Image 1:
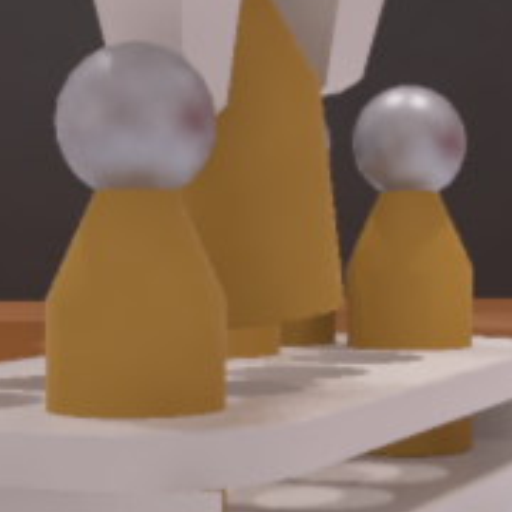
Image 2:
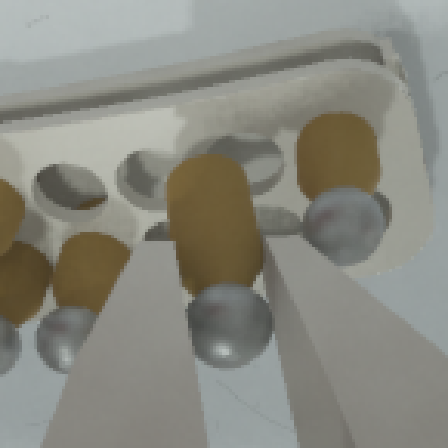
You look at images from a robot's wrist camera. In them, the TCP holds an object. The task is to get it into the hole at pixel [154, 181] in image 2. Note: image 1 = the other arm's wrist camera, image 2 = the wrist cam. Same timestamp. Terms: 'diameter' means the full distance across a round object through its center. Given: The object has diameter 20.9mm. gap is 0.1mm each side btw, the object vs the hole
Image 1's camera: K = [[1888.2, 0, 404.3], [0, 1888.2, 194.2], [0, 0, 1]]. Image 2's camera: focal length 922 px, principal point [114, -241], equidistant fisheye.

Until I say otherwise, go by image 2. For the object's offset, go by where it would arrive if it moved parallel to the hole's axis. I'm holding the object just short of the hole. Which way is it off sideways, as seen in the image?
Right.
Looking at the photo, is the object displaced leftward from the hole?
No
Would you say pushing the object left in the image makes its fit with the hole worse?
No
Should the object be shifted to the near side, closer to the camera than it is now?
No
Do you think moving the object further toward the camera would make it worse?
Yes
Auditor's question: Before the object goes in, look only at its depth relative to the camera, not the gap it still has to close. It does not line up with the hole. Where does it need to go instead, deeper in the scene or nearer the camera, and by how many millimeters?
Deeper in the scene, 8.2 mm
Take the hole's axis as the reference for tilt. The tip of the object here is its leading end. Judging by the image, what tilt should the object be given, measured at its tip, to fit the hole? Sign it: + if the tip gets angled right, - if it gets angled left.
9°
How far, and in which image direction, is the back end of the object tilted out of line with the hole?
9° to the right
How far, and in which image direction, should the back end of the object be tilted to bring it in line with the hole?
9° to the left
